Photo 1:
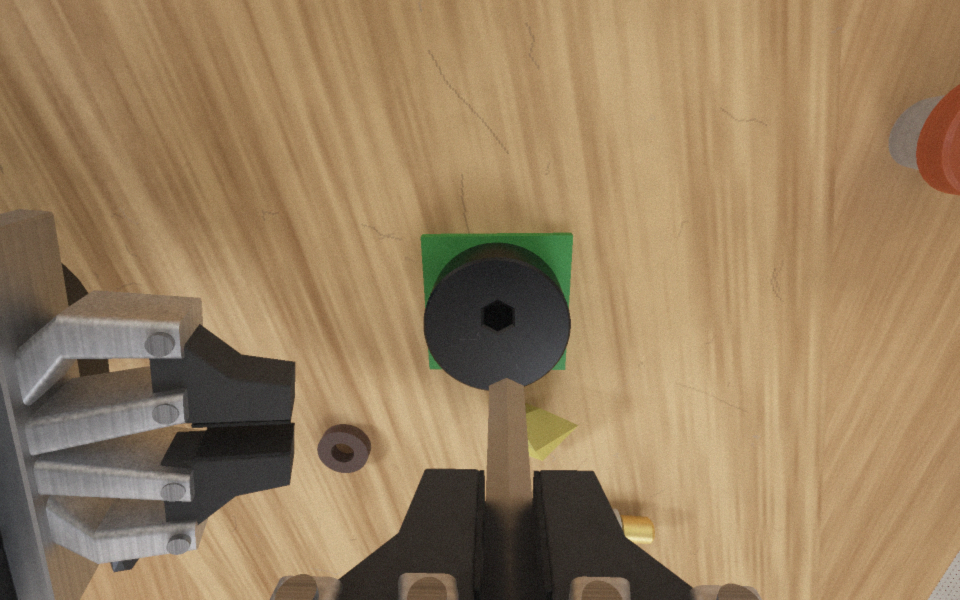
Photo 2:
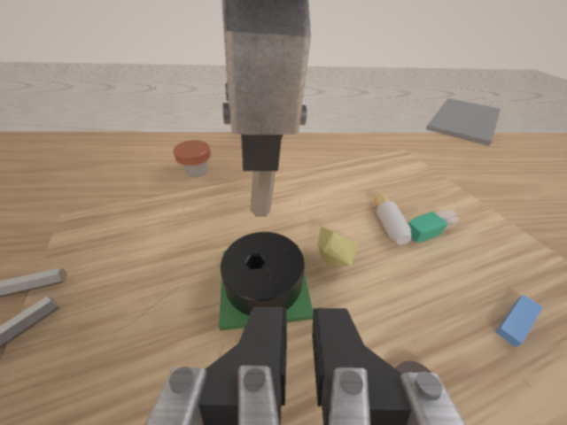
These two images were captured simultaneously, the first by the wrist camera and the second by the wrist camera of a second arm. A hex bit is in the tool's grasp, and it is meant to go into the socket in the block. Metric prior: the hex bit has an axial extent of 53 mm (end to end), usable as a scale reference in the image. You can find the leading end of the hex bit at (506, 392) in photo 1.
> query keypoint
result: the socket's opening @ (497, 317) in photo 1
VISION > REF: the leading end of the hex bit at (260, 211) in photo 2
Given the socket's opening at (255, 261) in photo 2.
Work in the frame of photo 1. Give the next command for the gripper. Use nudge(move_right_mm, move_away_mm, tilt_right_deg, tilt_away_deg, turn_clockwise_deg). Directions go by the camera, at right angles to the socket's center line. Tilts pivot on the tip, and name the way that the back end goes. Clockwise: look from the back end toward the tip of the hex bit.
nudge(-1.8, -4.0, 0, -7, 0)
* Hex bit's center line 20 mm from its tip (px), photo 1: (507, 460)
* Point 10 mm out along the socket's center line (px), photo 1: (497, 332)
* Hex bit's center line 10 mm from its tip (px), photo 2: (262, 193)
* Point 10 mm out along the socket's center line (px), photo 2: (254, 249)
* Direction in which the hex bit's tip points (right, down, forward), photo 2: [-0.14, 0.74, 0.66]
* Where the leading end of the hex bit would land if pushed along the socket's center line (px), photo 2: (262, 257)
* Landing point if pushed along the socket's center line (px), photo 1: (504, 329)
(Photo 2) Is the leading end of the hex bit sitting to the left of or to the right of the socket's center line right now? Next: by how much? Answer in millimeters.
4.0 mm right
